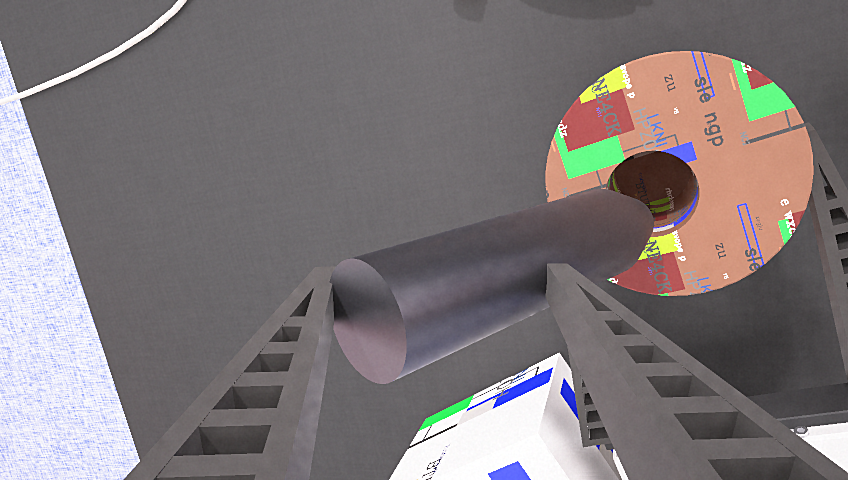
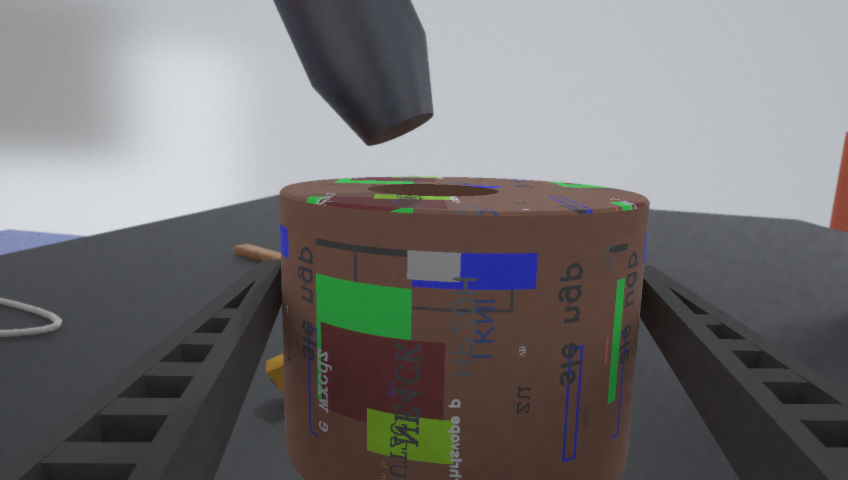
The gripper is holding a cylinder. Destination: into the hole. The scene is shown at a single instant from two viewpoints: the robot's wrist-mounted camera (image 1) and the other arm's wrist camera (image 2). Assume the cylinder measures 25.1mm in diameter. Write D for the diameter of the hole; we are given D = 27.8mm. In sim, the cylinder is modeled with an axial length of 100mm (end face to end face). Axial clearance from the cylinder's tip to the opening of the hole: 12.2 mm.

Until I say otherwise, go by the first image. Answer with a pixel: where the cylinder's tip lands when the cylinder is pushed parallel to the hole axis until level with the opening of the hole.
(632, 212)
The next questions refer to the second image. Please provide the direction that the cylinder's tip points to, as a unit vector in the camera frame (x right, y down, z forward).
[0.41, 0.91, 0.02]
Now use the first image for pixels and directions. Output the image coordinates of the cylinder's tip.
(630, 222)
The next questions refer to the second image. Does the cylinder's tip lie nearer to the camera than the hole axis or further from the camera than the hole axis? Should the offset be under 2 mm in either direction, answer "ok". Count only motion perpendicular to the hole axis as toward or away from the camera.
nearer
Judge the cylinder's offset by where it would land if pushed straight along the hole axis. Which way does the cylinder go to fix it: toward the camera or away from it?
Away from the camera, 4.0 mm.
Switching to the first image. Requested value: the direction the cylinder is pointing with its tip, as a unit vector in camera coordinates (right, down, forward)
[0.74, -0.21, 0.64]
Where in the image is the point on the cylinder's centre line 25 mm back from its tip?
(583, 239)
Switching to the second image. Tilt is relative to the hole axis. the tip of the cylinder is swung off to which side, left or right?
right
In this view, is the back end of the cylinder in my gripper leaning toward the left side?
Yes
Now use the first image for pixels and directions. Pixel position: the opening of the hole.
(651, 194)
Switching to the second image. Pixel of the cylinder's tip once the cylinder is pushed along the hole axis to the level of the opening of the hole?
(399, 190)
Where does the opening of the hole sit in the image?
(433, 189)
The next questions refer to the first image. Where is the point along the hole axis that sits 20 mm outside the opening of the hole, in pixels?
(650, 208)
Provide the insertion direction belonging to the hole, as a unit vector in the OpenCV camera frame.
[0.35, -0.27, 0.90]
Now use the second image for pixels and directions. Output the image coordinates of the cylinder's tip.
(400, 129)
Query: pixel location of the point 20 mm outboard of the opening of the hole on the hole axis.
(435, 92)
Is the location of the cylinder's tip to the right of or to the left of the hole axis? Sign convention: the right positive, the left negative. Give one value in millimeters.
-7.0
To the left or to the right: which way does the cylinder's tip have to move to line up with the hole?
right
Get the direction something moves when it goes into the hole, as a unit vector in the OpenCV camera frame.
[-0.02, 0.98, 0.18]
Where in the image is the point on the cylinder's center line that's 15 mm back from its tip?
(369, 61)
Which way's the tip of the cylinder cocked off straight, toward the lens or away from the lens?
Toward
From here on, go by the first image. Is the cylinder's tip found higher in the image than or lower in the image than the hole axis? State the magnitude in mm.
lower, 6.3 mm
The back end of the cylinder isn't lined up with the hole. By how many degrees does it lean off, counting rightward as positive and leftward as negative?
-27°
